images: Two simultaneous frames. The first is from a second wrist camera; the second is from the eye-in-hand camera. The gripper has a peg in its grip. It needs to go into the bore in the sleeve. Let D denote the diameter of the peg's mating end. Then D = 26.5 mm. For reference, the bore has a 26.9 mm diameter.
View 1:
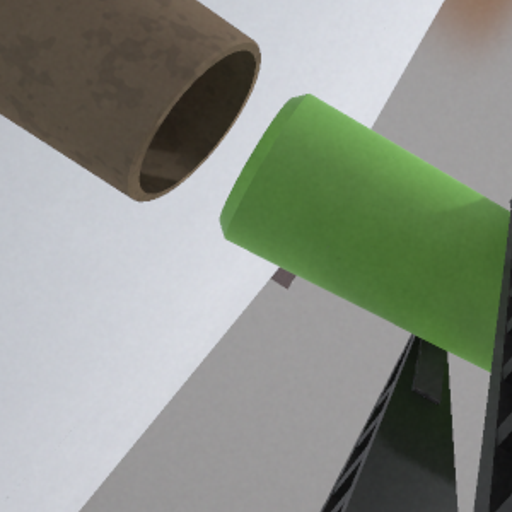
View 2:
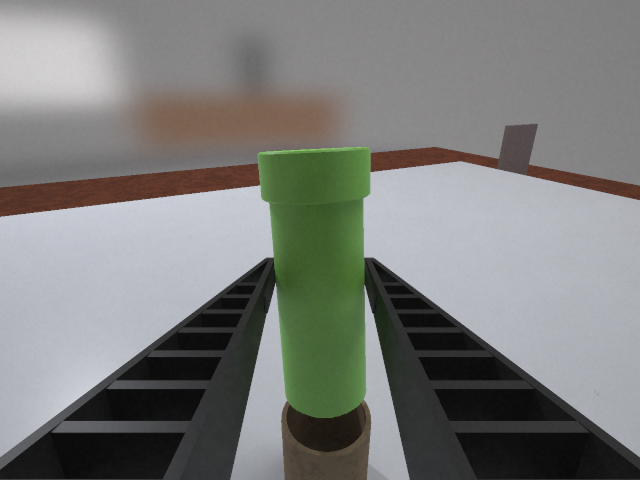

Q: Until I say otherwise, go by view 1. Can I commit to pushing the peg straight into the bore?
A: No. Tilt the peg's tail end 5.7 deg down in the image and 6.6 deg closer to the camera, pivoting on its leading end. Then guide it straight in.
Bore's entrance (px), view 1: (201, 123)
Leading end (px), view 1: (257, 159)
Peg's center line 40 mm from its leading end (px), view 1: (470, 276)
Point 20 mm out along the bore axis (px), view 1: (310, 196)
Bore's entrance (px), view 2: (326, 414)
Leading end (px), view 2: (325, 392)
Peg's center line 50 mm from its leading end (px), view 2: (318, 246)
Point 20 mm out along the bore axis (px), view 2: (326, 369)
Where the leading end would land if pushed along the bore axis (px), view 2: (325, 414)
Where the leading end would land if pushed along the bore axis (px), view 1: (202, 122)
